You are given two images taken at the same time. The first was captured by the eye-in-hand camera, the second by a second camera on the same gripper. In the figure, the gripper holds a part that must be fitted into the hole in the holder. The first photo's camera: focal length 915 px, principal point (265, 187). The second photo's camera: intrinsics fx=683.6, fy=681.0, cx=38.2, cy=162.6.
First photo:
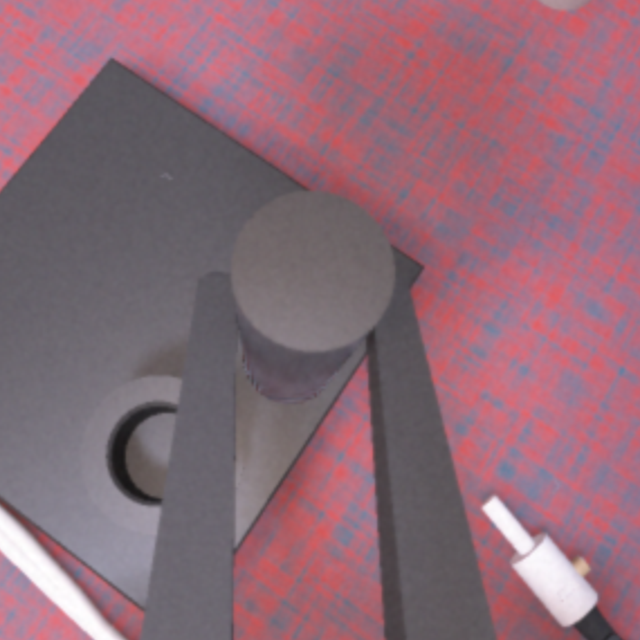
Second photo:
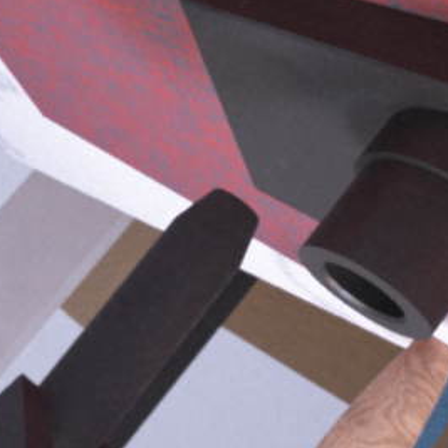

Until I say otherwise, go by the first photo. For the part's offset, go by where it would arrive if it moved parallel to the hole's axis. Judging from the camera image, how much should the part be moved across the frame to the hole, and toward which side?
24.7 mm toward the left

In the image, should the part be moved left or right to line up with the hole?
Left

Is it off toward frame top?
Yes

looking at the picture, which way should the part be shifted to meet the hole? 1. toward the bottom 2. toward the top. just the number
1

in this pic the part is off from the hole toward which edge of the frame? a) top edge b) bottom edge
a
